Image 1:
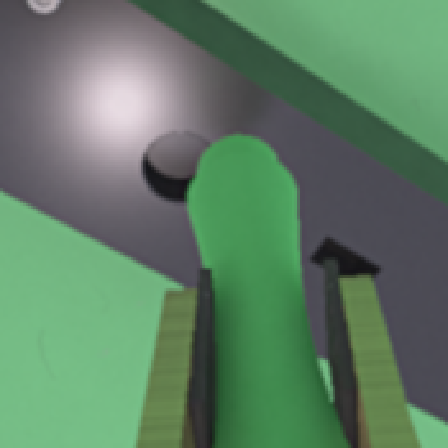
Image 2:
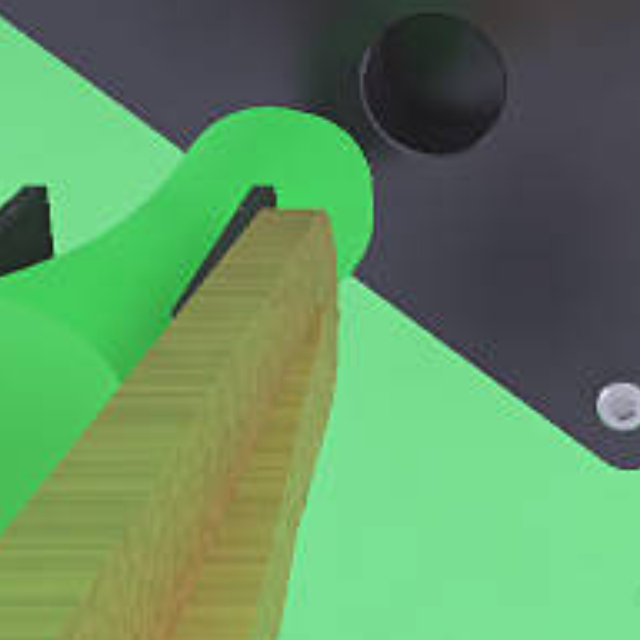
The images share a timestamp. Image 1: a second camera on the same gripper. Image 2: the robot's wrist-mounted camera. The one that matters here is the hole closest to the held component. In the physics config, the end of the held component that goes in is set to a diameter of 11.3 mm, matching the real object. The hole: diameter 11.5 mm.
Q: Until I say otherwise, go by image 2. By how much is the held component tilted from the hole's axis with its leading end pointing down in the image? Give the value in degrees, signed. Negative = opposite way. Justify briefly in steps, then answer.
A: Leading end at (303, 181)
50 mm back along its center line: (76, 373)
If it were straight, that would be at (100, 452)
The difference has a component of 78.2 px up in the image
At about 18.26 px/mm, that's 78.2 / 18.26 = 4.3 mm
Its back end leans asin(4.3 / 50) = 5° that way, so its leading end points down in the image
Answer: +5
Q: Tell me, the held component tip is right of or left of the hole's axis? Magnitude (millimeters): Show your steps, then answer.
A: Leading end at (303, 181), hole at (433, 86)
Gap along the axis ≈ 11.4 mm
Pushed straight in, it lands at (332, 143)
Its miss has a component of 104.0 px left
Scale that way ≈ 12.23 px/mm
Offset = 104.0 / 12.23 = 8.5 mm
Answer: Left, 8.5 mm
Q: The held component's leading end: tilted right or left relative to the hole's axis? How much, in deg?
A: Right, 1°
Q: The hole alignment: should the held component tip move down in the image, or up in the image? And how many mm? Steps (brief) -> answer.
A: Leading end at (303, 181), hole at (433, 86)
Gap along the axis ≈ 11.4 mm
Pushed straight in, it lands at (332, 143)
Its miss has a component of 57.4 px down in the image
Scale that way ≈ 12.0 px/mm
Offset = 57.4 / 12.0 = 4.8 mm
Answer: Up, 4.8 mm
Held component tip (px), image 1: (237, 166)
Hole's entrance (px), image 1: (180, 169)
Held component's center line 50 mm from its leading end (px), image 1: (277, 431)
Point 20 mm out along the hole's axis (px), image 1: (180, 232)
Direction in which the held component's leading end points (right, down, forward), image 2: [0.05, -0.26, 0.96]
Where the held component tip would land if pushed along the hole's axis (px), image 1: (233, 134)
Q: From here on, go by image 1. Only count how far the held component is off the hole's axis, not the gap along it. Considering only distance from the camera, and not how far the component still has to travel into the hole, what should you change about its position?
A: Move it farther from the camera
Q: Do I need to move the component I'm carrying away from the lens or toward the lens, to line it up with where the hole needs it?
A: I need to move it away from the lens.
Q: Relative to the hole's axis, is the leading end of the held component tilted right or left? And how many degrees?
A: Left, 1°
